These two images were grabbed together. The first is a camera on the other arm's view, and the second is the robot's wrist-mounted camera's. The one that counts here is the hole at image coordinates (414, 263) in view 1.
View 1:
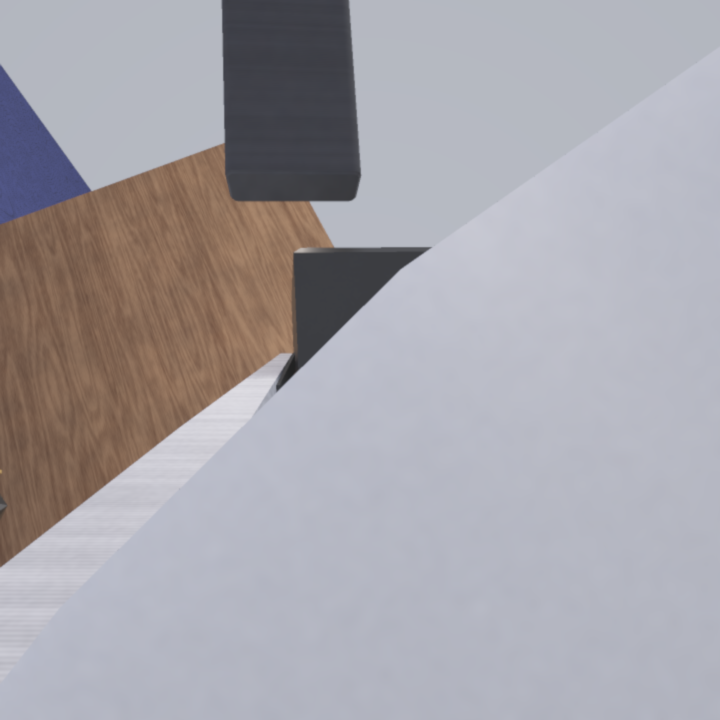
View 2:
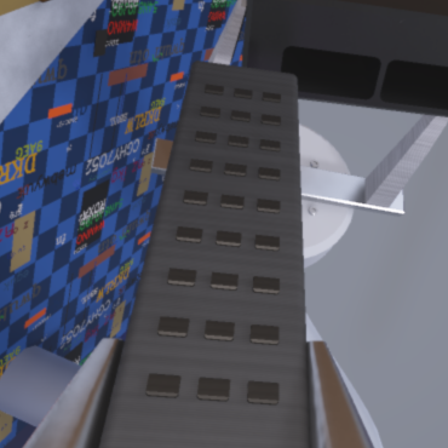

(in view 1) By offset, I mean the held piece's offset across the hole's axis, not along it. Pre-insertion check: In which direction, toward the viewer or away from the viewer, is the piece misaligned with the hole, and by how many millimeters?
Toward the viewer, 3 mm
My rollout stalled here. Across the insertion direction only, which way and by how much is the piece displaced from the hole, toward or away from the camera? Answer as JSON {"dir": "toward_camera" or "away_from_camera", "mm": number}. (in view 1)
{"dir": "toward_camera", "mm": 3}
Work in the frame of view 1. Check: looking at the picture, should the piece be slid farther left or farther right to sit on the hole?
Farther right
